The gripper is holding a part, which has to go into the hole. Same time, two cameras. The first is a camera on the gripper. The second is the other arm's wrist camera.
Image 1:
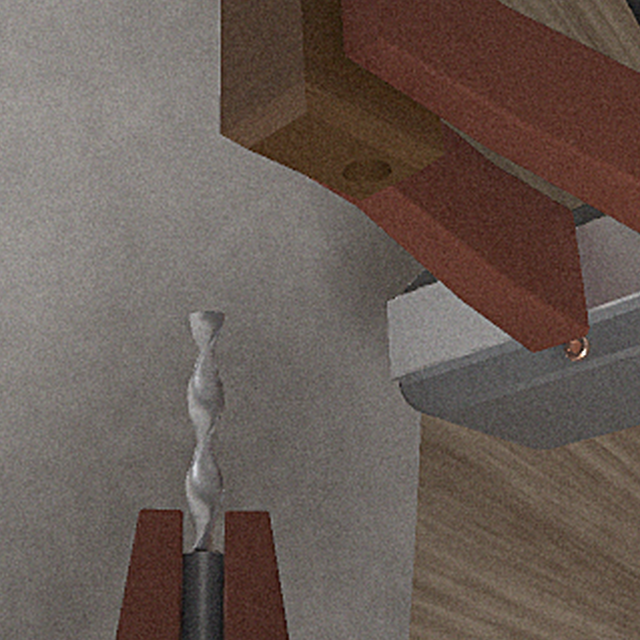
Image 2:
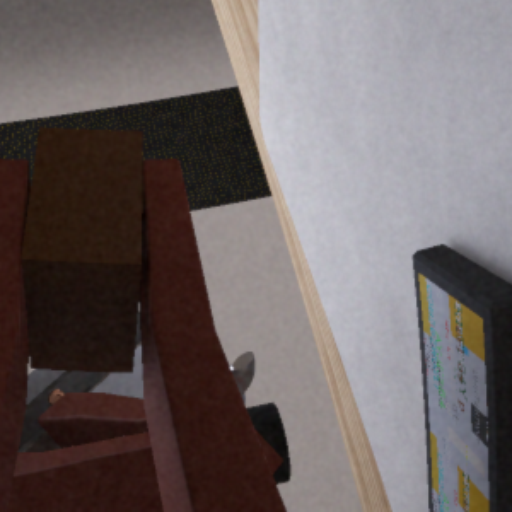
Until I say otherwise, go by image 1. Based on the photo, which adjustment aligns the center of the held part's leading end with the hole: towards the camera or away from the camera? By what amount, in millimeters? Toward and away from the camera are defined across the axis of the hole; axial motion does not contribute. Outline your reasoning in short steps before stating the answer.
Image 1: leading end at (207, 314), hole at (366, 171)
Image 2: leading end at (243, 360), hole at (80, 339)
Let g be the gap along the axis, d the offset away from image 1's camera, and s the offset to the right in image 1
s ≈ -19.3 mm
In image 1 it looks 16.2 mm out along the axis: 0.87 g + 0.5 d + 0.05 s = 16.2
In image 2 it looks 24.6 mm across the axis (right is positive): 0.69 d - 0.73 s = 24.6
Solving: g = 11.0 mm, d = 15.2 mm
Answer: 15.2 mm towards
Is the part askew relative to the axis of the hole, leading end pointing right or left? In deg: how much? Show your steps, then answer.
Leading end at (207, 314)
30 mm back along its center line: (203, 556)
If it were straight, that would be at (203, 556)
The difference has a component of 0.0 px left
At about 8.79 px/mm, that's 0.0 / 8.79 = 0.0 mm
Its tail end leans asin(0.0 / 30) = 0° that way
Answer: 0°
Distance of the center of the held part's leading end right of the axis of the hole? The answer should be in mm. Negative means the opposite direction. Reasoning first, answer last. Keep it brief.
Leading end at (207, 314), hole at (366, 171)
Gap along the axis ≈ 10.8 mm
Pushed straight in, it lands at (208, 236)
Its miss has a component of 159.5 px left
Scale that way ≈ 8.26 px/mm
Offset = 159.5 / 8.26 = 19.3 mm
Answer: -19.3
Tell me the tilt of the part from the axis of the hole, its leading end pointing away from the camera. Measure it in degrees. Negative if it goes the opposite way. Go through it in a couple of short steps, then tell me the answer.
If it were straight, the part would be seen about 68° from end-on
It's seen about 68° from end-on
Its tail end leans 68 - 68 = 0°
Answer: 0
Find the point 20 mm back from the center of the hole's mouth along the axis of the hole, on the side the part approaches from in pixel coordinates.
(377, 334)
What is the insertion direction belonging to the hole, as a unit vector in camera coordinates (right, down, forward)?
[0.01, -0.87, 0.49]
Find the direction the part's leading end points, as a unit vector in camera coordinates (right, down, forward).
[0.01, -0.87, 0.49]
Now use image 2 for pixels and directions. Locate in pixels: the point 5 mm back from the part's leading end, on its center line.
(239, 376)
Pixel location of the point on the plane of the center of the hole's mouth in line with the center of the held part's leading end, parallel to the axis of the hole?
(252, 322)
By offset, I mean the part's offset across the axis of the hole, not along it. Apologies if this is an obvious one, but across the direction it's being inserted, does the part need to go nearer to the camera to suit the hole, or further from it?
nearer
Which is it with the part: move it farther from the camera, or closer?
Move it closer to the camera, 6.2 mm.
